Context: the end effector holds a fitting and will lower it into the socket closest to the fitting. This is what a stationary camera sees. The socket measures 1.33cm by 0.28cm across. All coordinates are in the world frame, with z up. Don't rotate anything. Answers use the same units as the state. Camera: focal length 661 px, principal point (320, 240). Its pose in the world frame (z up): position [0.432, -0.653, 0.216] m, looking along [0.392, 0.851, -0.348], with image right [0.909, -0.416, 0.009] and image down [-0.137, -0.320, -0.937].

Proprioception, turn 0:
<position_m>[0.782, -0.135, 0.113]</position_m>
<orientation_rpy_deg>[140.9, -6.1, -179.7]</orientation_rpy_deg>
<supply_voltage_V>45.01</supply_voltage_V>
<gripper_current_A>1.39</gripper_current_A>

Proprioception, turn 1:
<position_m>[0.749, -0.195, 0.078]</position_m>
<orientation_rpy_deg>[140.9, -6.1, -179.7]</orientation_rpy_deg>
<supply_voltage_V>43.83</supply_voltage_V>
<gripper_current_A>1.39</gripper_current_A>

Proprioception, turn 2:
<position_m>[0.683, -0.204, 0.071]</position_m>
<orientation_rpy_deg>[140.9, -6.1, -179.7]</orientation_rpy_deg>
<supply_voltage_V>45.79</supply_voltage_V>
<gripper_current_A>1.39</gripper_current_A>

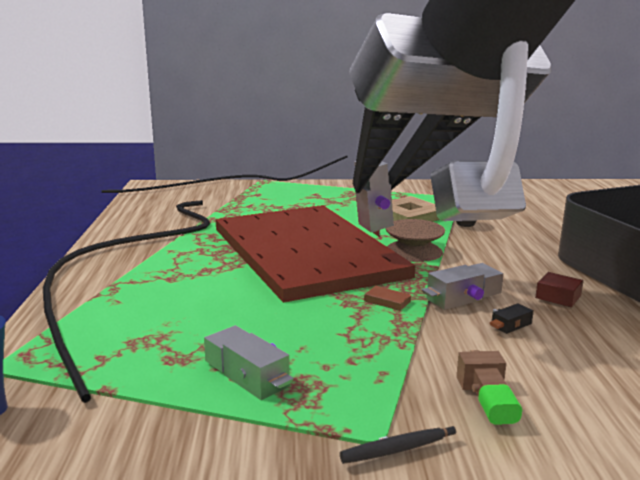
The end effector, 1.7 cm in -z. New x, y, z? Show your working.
Now at [0.683, -0.204, 0.071]
Move by [0.000, 0.000, -0.017]
x: 0.683 + 0.000 = 0.683
y: -0.204 + 0.000 = -0.204
z: 0.071 - 0.017 = 0.054
So: [0.683, -0.204, 0.054]
